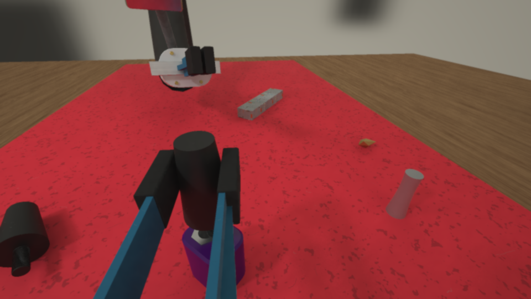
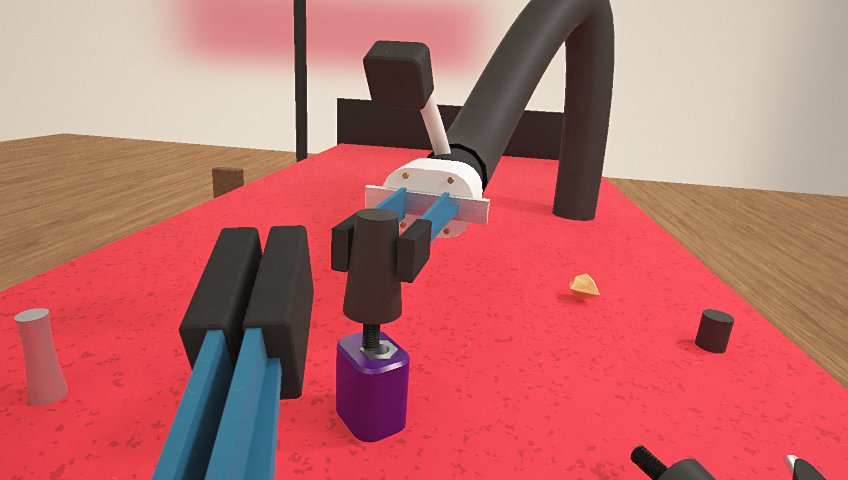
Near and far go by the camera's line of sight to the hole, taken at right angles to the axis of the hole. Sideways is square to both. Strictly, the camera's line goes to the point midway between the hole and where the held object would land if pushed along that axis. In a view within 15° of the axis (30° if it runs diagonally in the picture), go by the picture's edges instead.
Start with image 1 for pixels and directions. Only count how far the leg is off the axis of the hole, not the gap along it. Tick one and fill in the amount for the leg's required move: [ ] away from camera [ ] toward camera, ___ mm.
Away from camera, 2.1 mm

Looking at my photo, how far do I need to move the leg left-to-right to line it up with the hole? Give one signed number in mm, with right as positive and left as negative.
-5.1 mm
